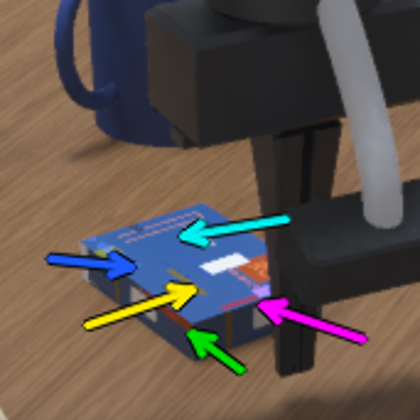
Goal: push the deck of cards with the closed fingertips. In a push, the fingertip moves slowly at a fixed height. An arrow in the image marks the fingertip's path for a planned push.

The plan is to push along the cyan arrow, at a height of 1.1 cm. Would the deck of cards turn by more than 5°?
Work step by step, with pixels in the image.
The push goes from (286, 219) to (184, 236).
In the image, it goes mostly left.
The center of mass is at (198, 278).
The push's line passes above the center of mass.
Pushing left, above the center of mass, turns it counterclockwise.
Answer: Yes
